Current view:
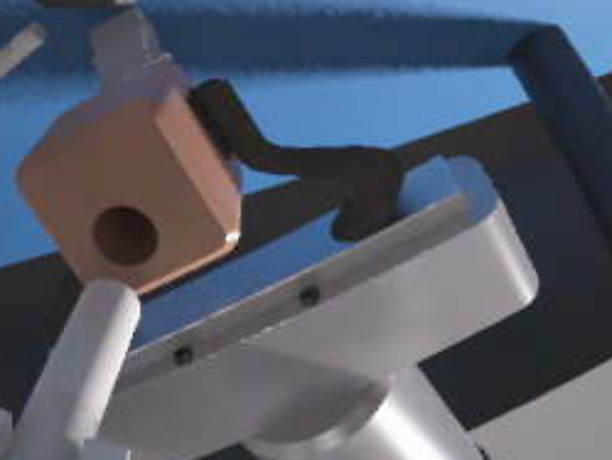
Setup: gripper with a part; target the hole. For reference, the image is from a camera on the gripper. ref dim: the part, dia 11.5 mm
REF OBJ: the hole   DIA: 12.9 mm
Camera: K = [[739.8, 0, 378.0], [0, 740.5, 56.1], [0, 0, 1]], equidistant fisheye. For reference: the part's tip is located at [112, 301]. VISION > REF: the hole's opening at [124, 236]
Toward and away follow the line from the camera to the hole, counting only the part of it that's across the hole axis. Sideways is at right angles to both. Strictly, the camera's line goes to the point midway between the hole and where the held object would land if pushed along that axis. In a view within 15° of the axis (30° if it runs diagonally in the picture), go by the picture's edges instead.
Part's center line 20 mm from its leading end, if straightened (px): [92, 365]
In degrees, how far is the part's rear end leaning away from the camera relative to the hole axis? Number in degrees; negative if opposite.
6
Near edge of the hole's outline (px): [134, 208]
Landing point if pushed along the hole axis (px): [117, 285]
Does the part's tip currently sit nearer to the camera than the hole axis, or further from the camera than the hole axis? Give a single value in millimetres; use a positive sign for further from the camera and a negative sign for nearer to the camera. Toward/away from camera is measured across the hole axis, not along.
10.9
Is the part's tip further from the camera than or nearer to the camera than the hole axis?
Further
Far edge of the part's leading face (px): [106, 319]
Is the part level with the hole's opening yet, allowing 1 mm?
No
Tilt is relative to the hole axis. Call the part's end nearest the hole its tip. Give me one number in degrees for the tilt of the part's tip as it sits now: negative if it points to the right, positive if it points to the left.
-4°
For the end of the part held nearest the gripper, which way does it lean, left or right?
left
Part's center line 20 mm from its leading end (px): [81, 371]
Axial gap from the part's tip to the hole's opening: 5.8 mm
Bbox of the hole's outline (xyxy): [91, 206, 158, 266]
